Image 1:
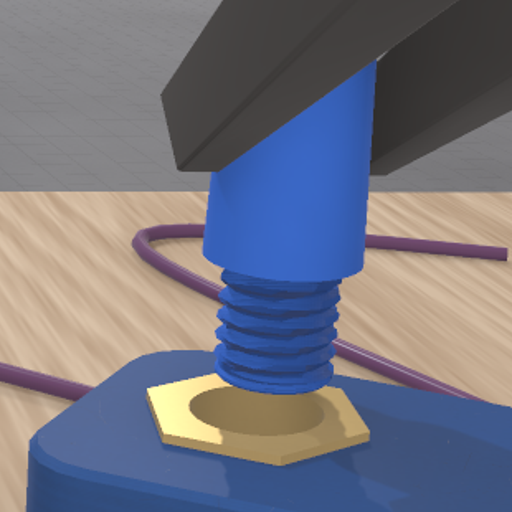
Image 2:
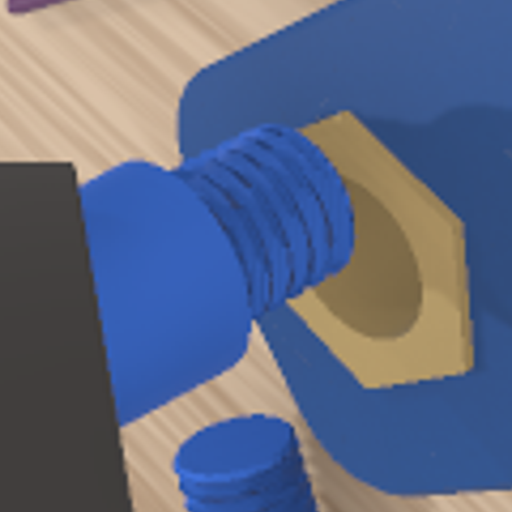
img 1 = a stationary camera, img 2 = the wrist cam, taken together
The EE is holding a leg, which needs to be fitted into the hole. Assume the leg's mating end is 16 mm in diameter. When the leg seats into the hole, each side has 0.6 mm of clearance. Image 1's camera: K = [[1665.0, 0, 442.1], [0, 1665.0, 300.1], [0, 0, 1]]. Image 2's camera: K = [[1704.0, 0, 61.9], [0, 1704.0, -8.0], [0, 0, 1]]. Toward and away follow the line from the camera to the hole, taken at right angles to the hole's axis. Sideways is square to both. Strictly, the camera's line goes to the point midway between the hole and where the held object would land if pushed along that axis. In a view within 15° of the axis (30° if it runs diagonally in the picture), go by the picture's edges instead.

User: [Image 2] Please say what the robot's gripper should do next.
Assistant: Shift the leg 7.3 mm down in the image. Then push it straight in.
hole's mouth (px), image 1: (256, 409)
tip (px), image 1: (272, 374)
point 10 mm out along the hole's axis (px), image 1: (263, 335)
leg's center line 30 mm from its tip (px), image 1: (293, 150)
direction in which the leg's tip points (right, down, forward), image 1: [-0.11, 0.95, 0.29]
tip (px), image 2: (298, 197)
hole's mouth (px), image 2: (352, 256)
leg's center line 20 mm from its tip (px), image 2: (138, 285)
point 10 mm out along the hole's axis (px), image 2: (277, 300)
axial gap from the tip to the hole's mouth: 2.3 mm
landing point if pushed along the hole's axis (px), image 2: (315, 188)
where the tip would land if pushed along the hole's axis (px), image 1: (271, 391)
